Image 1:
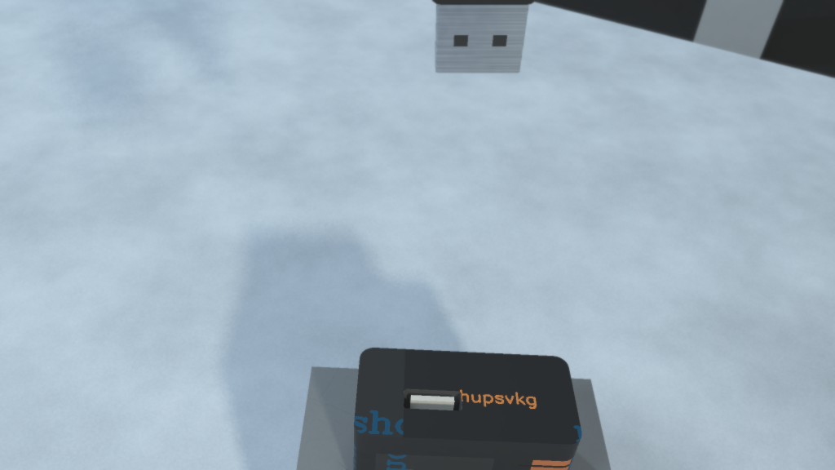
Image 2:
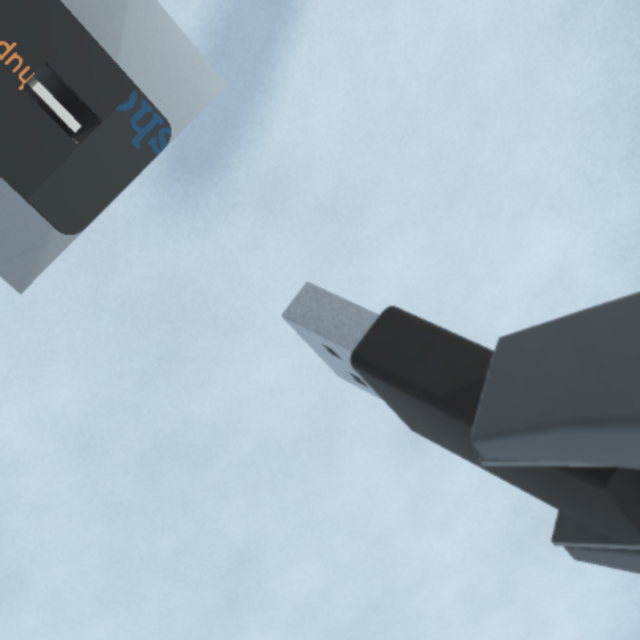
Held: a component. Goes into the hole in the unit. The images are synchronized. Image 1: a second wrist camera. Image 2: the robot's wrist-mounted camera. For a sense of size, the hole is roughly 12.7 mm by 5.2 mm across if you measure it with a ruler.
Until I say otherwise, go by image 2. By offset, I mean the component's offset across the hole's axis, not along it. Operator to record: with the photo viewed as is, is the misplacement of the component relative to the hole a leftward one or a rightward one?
Rightward
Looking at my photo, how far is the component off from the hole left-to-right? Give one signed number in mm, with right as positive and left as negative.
+1 mm
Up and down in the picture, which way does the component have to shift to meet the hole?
Down
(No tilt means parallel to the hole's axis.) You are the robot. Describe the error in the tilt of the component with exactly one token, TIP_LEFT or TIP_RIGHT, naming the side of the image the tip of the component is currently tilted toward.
TIP_LEFT
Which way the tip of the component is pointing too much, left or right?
It points too much to the left.
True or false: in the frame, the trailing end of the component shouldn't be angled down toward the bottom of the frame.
False
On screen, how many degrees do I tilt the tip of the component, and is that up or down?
3.9°, up
